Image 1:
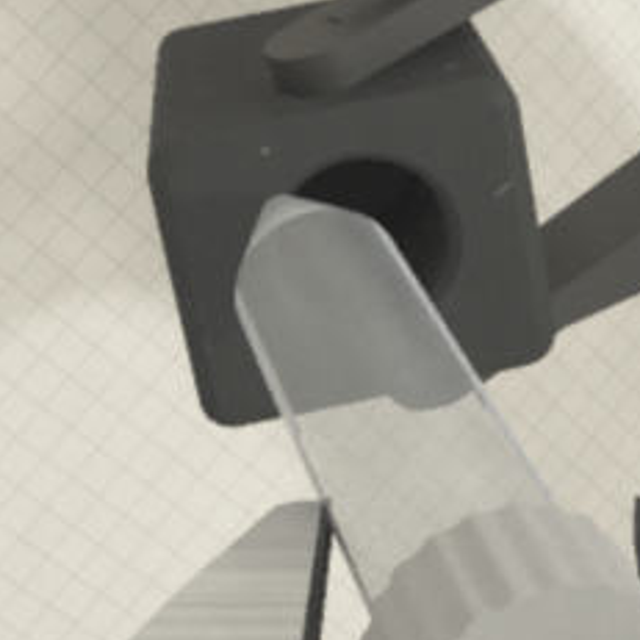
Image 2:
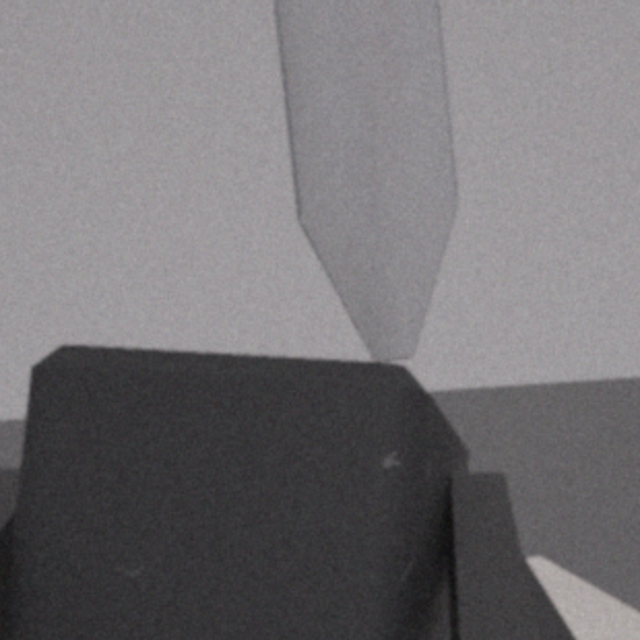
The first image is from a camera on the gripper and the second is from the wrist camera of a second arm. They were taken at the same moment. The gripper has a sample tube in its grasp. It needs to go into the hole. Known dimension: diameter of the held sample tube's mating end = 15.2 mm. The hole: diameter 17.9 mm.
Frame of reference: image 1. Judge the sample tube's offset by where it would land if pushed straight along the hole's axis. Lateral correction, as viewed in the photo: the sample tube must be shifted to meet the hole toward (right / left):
Right
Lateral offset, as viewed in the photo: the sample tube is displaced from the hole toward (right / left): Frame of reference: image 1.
Left
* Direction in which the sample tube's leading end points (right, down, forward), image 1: [-0.32, -0.39, 0.86]
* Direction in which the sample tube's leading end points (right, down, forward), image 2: [0.11, 0.99, 0.11]
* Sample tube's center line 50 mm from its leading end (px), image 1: (456, 544)
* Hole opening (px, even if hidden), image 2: (296, 393)
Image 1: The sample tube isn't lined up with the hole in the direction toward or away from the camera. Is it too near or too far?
Too near
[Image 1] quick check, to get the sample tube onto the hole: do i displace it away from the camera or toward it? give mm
away from the camera, 7.1 mm
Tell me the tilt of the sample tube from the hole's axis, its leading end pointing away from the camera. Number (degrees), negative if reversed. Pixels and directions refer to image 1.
-10
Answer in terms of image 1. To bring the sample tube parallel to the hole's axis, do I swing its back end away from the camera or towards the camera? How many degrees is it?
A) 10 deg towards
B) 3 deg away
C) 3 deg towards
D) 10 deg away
A
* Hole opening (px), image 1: (364, 246)
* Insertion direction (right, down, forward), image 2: [-0.09, 0.99, -0.04]
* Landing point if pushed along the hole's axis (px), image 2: (388, 412)
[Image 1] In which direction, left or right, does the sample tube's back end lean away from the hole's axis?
Right
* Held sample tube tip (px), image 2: (393, 359)
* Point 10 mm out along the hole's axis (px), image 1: (373, 285)
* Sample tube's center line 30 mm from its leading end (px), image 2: (359, 31)
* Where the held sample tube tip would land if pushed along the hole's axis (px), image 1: (278, 194)
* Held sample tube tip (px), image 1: (280, 212)
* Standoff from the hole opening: 5.0 mm
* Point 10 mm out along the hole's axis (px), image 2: (306, 282)
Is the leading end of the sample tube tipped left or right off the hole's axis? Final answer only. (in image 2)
Right
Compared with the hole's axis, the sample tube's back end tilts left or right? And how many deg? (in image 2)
Left, 12 deg
